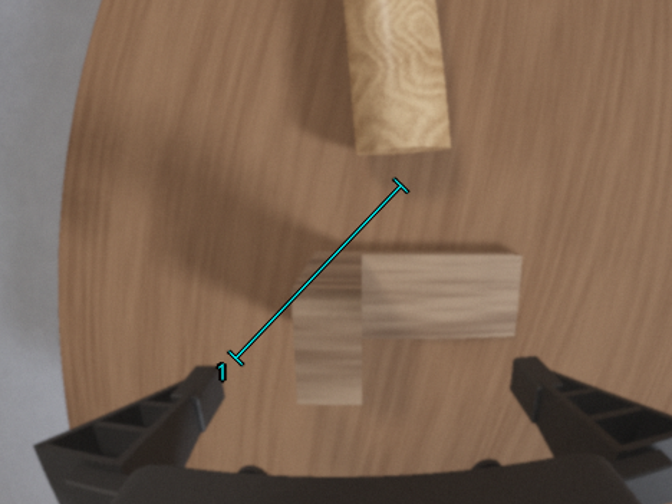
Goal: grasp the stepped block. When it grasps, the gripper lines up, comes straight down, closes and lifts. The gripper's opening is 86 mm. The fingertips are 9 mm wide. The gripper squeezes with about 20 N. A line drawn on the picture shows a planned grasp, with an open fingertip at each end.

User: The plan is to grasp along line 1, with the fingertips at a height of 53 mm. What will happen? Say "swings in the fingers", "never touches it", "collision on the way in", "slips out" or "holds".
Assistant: slips out
